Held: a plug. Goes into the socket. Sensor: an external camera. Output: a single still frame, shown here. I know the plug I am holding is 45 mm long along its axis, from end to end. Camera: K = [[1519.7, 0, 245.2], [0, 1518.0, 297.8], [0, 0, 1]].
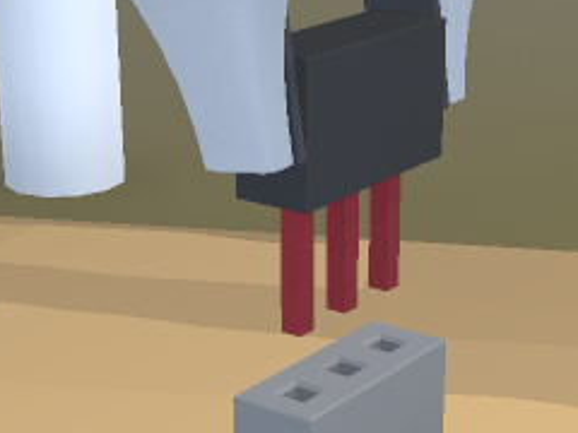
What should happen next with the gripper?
It's lined up and straight, so push it straight in.
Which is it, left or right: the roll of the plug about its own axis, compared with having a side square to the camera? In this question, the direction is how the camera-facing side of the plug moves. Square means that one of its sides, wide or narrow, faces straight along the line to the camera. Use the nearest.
Left
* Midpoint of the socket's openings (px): (343, 366)
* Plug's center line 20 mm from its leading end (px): (343, 189)
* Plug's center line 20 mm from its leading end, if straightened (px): (342, 189)
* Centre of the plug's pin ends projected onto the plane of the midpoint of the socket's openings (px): (341, 365)
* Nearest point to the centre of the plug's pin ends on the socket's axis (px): (343, 308)
